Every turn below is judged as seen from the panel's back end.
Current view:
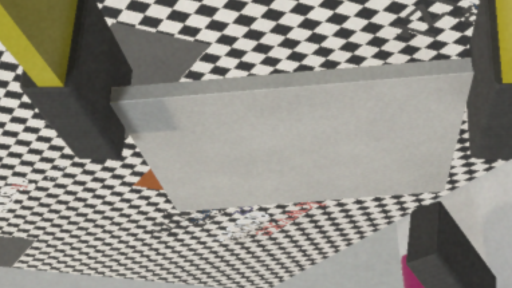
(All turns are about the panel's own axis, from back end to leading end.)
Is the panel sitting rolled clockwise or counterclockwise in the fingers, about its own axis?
Counterclockwise

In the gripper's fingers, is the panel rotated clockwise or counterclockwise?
Counterclockwise
